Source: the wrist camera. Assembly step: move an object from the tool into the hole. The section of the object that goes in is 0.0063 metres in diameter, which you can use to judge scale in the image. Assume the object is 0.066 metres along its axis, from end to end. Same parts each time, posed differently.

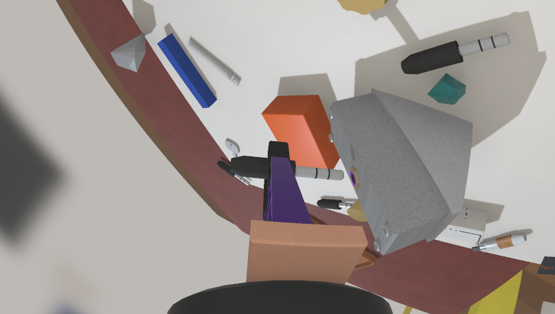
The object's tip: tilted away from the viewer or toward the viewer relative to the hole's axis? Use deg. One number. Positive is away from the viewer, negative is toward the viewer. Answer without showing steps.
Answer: 7.8

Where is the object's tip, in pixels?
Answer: [342, 175]

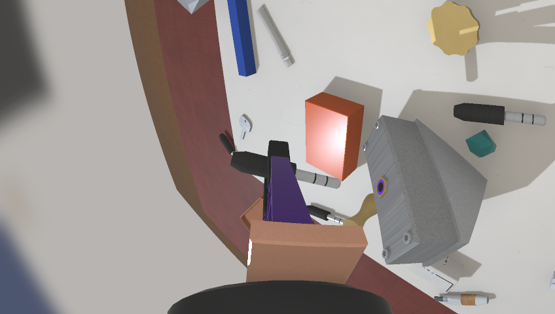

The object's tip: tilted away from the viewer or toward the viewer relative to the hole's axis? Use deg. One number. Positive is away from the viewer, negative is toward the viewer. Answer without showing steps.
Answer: 4.2

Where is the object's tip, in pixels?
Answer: [339, 184]

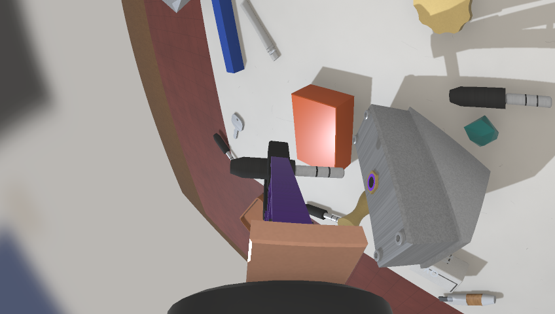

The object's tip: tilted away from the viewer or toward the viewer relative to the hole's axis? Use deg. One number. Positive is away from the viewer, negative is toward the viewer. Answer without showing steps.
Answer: -0.9

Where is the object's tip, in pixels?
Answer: [343, 173]

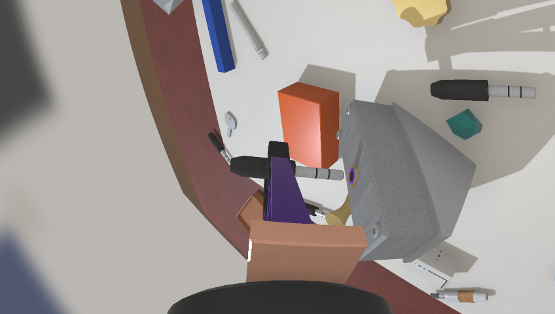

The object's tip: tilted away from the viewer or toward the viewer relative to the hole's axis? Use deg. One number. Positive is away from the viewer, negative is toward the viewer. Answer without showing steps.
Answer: 0.4

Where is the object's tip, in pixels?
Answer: [342, 175]

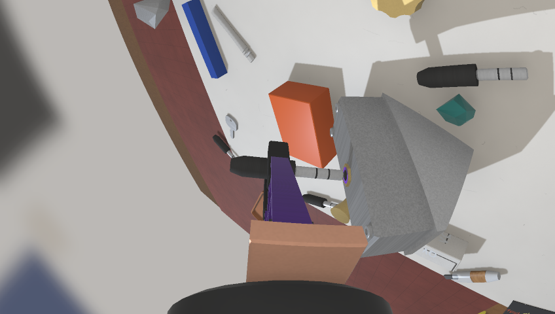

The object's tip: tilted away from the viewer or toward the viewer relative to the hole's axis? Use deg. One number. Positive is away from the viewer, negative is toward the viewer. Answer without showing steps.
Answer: 4.0

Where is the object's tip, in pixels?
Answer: [342, 175]

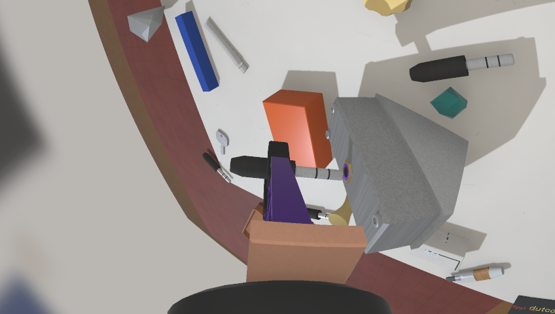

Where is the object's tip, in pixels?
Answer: [342, 175]

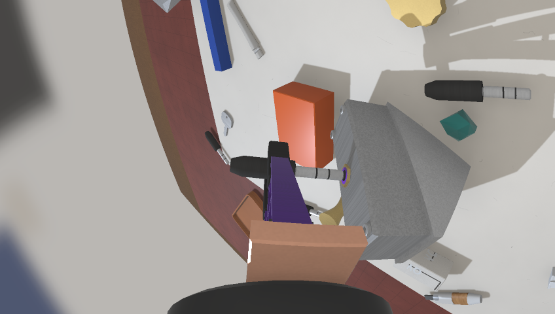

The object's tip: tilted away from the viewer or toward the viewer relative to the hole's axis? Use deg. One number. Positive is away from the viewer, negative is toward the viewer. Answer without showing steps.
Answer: 0.0

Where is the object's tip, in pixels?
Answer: [342, 175]

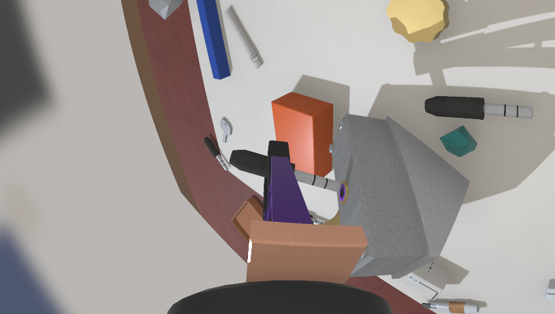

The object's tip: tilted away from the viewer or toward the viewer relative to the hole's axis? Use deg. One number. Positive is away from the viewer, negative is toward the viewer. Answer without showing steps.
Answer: 0.0

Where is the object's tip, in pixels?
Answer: [339, 187]
